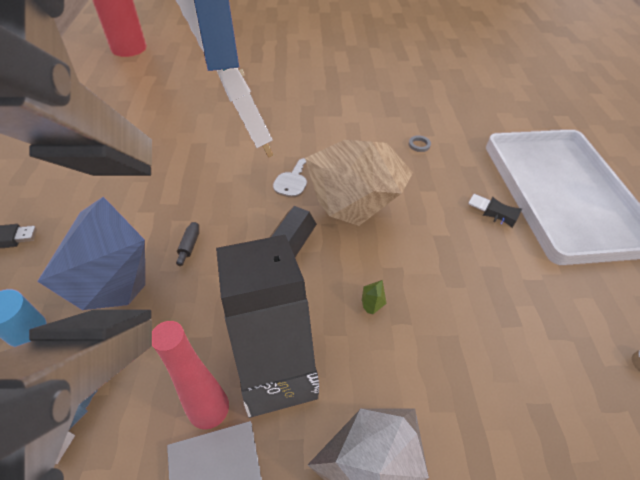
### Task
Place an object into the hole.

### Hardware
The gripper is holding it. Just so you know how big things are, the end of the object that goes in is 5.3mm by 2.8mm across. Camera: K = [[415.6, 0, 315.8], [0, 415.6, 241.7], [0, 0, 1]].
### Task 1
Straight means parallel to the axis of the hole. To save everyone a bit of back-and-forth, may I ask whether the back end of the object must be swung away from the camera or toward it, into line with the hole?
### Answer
Away

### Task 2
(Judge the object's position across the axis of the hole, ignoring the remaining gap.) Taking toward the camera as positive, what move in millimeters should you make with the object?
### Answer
-8 mm

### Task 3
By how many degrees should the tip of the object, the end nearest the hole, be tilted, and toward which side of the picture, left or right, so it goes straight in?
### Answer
18° to the left

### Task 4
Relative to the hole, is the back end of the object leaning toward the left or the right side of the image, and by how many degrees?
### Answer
Toward the left side, 18 degrees

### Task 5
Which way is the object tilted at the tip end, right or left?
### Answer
Right

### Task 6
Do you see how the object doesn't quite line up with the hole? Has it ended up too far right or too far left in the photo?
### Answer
It's ended up too far right.
